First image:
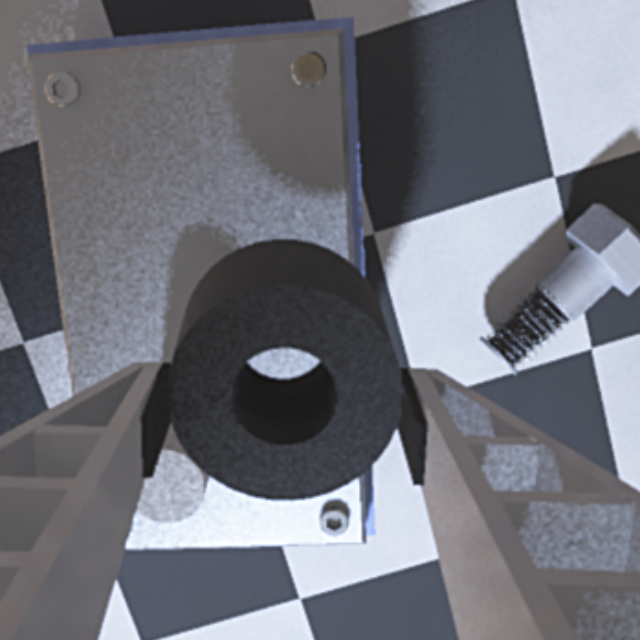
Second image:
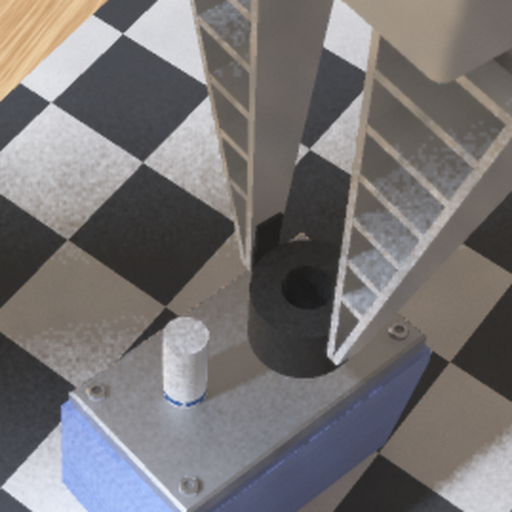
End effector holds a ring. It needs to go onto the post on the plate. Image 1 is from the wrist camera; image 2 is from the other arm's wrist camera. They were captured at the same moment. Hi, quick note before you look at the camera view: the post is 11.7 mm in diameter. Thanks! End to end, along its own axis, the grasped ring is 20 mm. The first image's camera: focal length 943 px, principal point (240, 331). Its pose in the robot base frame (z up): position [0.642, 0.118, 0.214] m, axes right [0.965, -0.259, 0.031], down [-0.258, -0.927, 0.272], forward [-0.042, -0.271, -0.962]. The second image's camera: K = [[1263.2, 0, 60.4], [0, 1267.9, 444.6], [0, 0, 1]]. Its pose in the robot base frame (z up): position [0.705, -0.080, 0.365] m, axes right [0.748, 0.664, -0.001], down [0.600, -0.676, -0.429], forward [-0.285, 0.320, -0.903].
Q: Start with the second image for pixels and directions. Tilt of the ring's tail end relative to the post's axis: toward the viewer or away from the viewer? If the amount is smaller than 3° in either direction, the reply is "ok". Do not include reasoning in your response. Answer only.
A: Toward

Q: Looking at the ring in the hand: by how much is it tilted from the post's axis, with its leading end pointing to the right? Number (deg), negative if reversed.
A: 1

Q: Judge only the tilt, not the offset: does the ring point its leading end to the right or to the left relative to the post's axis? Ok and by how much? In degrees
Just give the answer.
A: 1° right

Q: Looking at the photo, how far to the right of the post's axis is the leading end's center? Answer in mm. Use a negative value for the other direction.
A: 29.1

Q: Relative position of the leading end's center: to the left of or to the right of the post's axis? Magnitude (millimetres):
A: 29.1 mm right

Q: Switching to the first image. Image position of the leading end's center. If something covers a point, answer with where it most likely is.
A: (283, 336)

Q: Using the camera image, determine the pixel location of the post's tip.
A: (164, 487)

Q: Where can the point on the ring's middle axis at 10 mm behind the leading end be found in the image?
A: (283, 364)

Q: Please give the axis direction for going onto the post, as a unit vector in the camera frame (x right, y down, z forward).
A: [0.09, -0.28, 0.96]

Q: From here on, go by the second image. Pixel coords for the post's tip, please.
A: (185, 335)

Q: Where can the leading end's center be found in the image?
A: (302, 331)

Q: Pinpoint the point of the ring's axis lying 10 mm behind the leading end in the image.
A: (305, 309)

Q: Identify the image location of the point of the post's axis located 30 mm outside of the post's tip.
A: (186, 259)

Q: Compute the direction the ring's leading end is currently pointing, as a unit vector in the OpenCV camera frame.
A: [0.11, 0.44, 0.89]

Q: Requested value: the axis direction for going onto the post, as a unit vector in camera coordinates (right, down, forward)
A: [0.08, 0.51, 0.85]

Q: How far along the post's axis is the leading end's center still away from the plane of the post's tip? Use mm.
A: 1.4 mm

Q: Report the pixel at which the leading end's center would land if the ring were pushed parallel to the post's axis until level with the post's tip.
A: (301, 334)

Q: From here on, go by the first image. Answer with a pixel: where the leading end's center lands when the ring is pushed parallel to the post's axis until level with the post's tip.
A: (283, 333)

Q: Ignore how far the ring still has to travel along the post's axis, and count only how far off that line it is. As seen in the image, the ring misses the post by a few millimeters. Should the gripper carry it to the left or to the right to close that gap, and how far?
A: To the left, 9.7 mm

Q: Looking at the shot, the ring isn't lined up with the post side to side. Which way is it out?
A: Right
